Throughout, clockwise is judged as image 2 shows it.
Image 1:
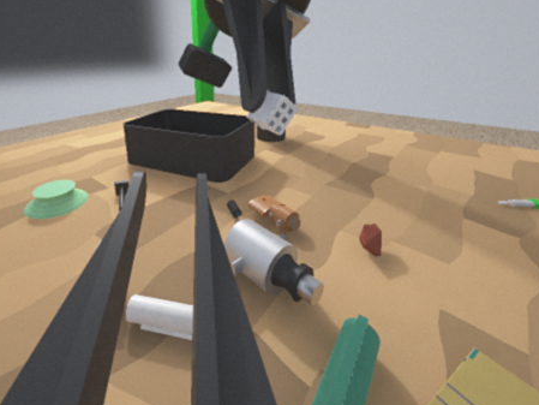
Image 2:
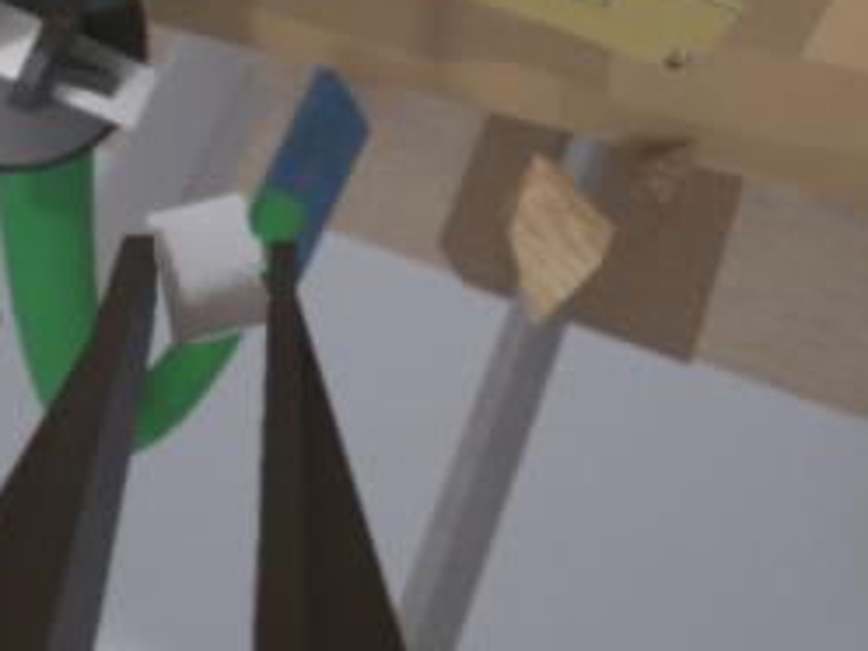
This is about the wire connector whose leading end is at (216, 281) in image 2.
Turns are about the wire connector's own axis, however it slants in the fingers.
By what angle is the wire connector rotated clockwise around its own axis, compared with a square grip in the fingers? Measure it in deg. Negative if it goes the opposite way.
-16
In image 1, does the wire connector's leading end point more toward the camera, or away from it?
toward
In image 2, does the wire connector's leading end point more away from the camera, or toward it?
away
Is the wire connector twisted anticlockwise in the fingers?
yes
